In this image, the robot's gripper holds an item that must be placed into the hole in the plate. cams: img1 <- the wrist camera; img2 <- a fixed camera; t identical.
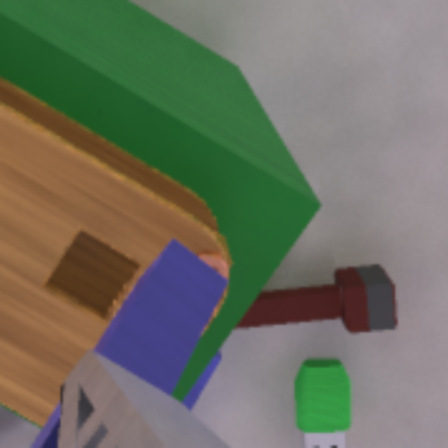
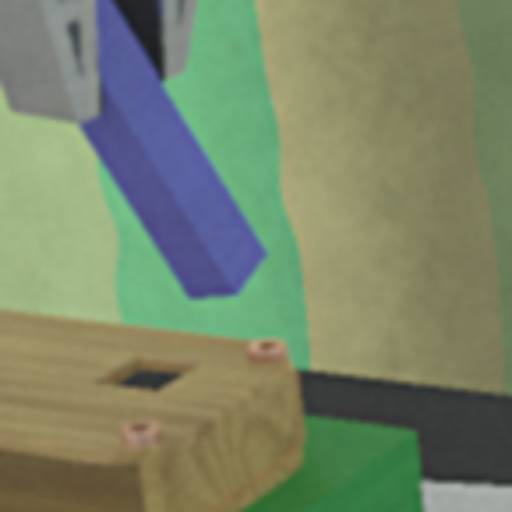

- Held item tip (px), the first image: (182, 279)
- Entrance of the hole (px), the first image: (92, 276)
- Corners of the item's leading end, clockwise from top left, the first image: (173, 237), (228, 280), (192, 320), (139, 278)
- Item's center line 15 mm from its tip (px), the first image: (147, 341)
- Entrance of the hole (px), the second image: (148, 372)
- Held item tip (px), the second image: (228, 277)
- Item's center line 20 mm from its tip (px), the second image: (163, 173)
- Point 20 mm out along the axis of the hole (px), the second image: (130, 245)
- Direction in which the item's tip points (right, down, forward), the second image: [0.48, 0.74, 0.47]
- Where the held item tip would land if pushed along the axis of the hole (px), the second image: (238, 352)
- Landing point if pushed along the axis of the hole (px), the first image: (178, 248)
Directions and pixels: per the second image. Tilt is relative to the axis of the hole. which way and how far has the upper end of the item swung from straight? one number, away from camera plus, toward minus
-9.3°
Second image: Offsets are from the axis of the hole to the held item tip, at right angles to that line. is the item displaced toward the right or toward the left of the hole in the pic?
toward the right
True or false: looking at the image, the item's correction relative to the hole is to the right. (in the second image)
False
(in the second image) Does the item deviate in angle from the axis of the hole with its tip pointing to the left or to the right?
Right
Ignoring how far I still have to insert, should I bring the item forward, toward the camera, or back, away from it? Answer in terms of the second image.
I should bring it forward.
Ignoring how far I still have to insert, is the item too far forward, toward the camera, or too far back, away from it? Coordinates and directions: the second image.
It's too far back.
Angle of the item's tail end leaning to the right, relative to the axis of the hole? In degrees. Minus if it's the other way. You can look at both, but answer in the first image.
-21.5
